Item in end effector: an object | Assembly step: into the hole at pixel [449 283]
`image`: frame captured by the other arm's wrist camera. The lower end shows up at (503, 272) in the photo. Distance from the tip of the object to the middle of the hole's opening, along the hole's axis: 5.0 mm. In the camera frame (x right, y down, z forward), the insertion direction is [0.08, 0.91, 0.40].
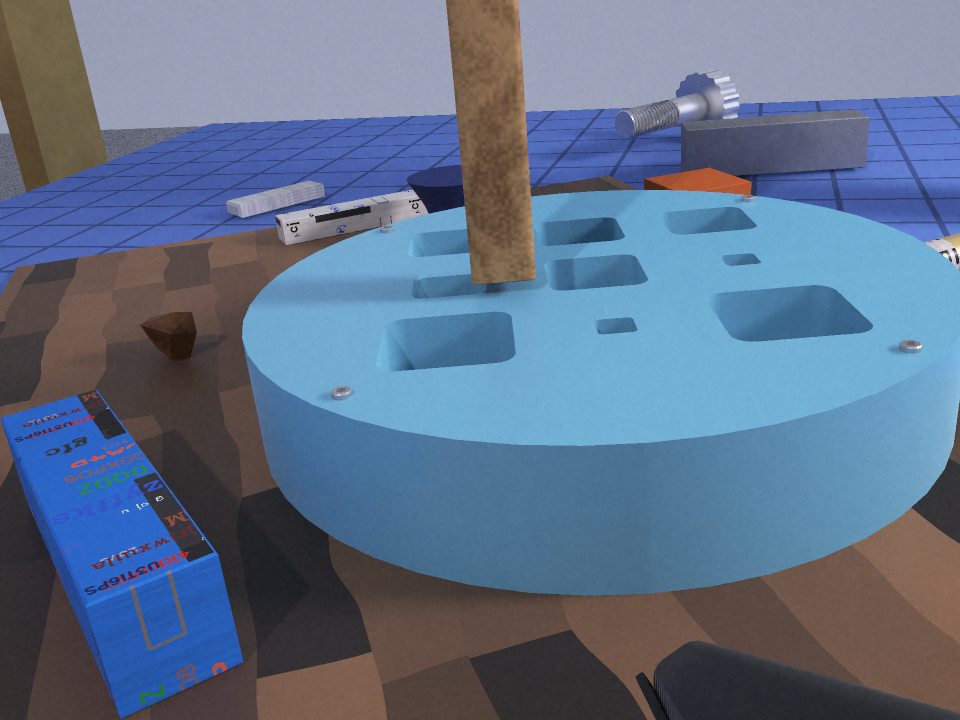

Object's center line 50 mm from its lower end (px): (491, 118)
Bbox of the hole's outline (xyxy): [414, 270, 483, 298]
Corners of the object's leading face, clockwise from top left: (472, 265), (531, 260), (535, 280), (473, 285)
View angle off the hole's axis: 71°
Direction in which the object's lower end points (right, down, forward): [0.08, 0.91, 0.40]
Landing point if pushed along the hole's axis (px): (504, 286)

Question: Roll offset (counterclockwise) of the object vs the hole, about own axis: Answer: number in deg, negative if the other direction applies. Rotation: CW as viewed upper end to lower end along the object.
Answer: 0

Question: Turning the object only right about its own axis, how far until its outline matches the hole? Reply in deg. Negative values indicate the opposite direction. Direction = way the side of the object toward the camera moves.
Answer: 0

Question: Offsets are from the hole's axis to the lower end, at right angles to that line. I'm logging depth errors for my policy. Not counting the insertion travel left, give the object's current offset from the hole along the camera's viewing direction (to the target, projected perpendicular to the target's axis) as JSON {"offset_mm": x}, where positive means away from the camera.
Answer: {"offset_mm": -8}

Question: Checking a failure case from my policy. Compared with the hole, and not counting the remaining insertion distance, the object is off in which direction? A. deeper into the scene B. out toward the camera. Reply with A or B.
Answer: B

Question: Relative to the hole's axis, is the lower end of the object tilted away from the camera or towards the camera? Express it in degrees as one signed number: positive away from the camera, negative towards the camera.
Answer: 0
